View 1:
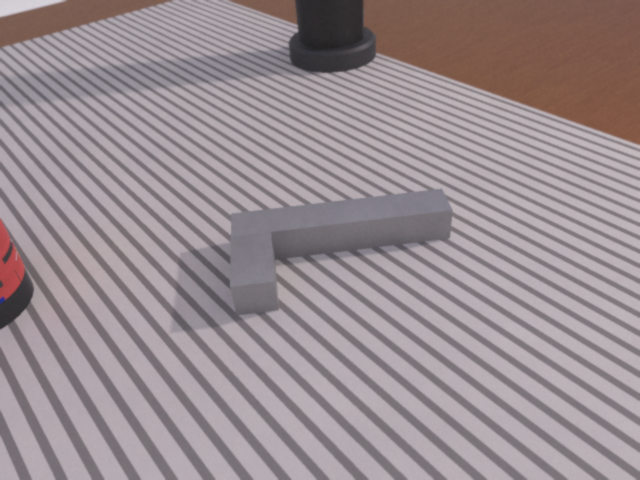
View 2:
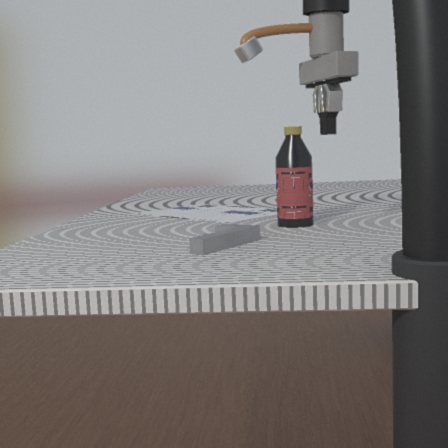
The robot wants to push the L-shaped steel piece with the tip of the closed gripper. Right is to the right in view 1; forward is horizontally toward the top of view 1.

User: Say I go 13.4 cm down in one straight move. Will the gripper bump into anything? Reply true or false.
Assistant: false
